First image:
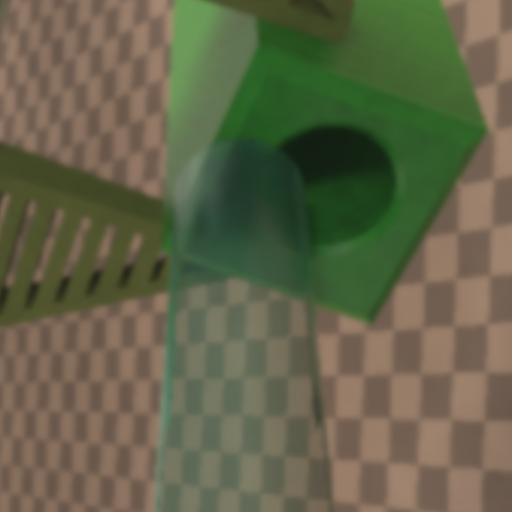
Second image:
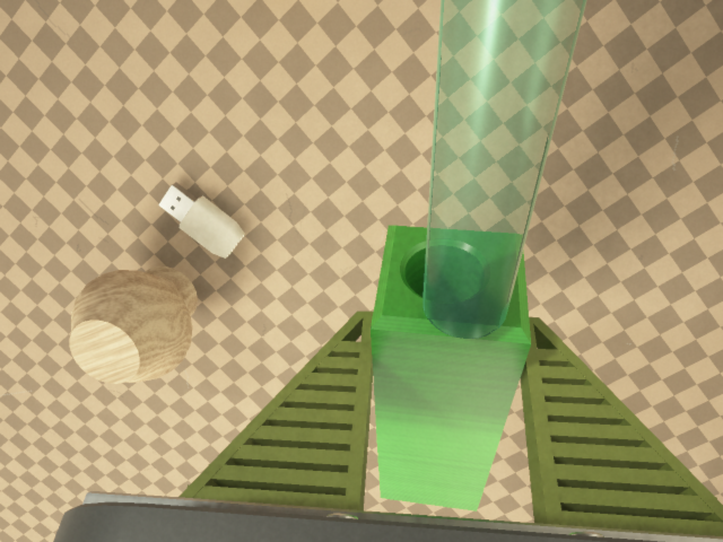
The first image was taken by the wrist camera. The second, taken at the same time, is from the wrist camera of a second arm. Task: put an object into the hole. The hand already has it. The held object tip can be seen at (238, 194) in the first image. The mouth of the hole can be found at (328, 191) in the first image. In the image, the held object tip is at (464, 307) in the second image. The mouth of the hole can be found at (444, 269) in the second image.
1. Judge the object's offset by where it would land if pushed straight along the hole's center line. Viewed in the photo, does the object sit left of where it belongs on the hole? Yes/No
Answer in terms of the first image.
Yes
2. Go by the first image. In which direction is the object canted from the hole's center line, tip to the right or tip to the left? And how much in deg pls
Right, 1°
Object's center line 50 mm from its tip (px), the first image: (242, 425)
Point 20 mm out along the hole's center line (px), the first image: (340, 271)
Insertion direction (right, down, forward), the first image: [0.11, -0.59, 0.80]
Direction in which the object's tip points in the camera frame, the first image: [0.13, -0.59, 0.80]
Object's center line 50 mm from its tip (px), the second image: (500, 69)
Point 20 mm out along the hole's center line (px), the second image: (451, 196)
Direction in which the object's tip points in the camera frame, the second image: [0.05, 0.67, 0.74]
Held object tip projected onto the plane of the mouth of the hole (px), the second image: (463, 309)
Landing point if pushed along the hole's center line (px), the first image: (238, 192)
